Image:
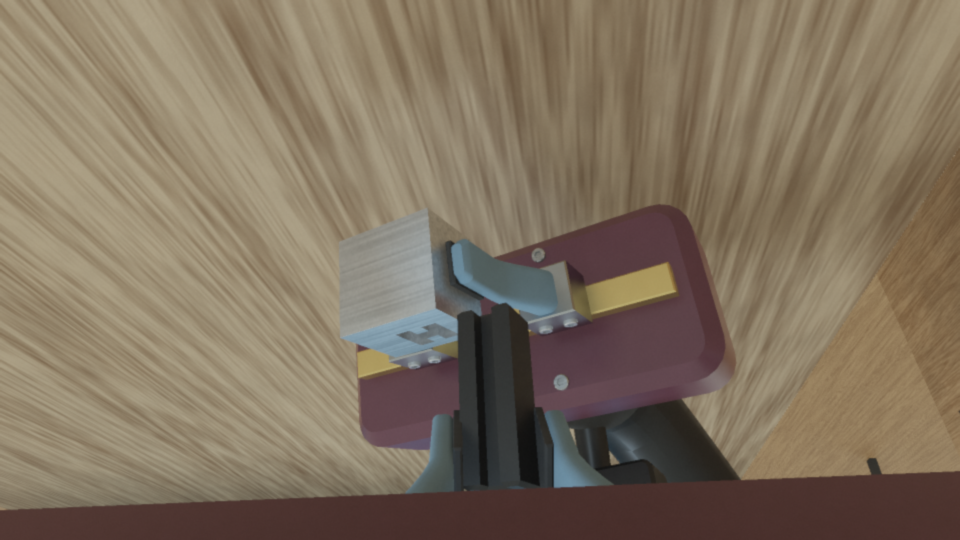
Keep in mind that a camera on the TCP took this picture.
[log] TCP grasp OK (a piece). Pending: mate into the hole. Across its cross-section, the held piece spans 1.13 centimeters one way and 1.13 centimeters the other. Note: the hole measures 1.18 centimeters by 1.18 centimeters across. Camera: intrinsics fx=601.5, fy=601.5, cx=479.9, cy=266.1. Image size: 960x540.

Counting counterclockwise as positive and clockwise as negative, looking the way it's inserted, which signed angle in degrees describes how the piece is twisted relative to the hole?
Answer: -4.0°

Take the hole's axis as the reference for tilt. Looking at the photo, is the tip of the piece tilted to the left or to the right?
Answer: To the right.

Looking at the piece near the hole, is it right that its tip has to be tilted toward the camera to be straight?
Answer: Yes

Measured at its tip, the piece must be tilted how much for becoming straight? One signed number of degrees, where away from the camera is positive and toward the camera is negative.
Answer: -2.1°

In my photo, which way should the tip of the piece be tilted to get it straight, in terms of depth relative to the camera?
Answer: Toward the camera

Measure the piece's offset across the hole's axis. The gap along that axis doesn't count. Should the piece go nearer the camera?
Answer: No

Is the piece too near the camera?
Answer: Yes

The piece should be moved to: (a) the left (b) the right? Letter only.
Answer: a

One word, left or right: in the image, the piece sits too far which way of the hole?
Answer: right

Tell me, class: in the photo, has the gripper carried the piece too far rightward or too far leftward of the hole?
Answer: It has carried it too far rightward.

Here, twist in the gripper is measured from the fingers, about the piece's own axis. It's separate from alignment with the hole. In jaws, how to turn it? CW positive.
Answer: +25.3°
